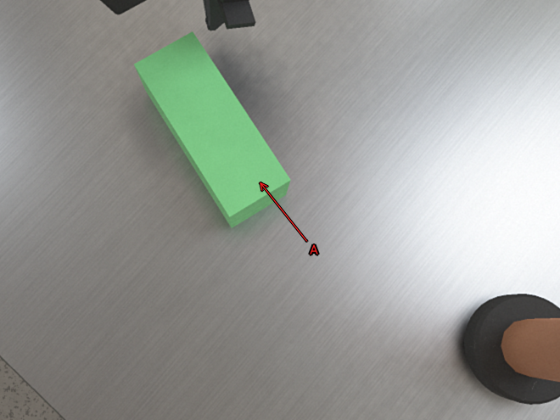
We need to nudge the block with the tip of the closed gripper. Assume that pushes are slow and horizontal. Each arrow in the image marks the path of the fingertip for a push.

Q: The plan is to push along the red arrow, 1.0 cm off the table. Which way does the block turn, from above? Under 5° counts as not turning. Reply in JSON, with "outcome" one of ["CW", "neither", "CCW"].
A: {"outcome": "neither"}
